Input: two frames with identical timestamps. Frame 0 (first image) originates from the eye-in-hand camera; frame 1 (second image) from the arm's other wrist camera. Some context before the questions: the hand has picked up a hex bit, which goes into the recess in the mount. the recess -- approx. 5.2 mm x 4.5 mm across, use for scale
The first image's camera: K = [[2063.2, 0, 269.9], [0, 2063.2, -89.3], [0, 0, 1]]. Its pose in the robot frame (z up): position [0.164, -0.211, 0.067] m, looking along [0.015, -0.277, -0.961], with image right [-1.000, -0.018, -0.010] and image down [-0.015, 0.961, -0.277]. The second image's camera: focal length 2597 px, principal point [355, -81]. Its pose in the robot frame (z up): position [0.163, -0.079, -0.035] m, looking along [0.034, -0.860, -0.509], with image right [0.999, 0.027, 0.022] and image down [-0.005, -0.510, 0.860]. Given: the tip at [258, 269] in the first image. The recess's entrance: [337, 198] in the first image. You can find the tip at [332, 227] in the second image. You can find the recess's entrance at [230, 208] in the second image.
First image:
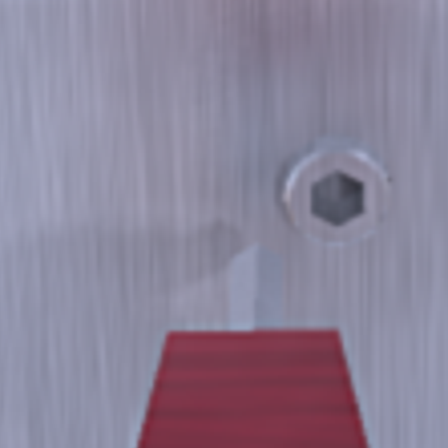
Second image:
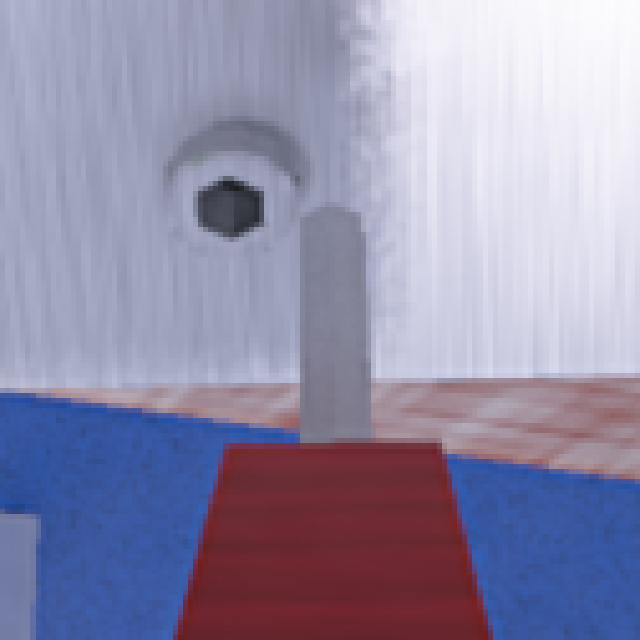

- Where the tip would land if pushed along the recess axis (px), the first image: [258, 235]
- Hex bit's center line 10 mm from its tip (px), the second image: [334, 333]
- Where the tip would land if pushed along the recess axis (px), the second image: [331, 166]
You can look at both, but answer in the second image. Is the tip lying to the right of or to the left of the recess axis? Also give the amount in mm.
6.6 mm right
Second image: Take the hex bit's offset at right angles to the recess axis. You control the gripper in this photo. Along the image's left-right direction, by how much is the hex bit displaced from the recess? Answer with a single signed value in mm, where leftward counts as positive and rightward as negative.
-6.6 mm
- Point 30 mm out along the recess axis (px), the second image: [214, 519]
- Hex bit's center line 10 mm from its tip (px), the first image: [256, 316]
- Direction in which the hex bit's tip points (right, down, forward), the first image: [0.01, -0.19, 0.98]
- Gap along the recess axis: 6.8 mm
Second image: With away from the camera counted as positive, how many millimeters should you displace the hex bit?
3.5 mm
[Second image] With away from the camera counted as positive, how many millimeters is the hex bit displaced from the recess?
-3.5 mm
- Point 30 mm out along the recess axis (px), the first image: [351, 362]
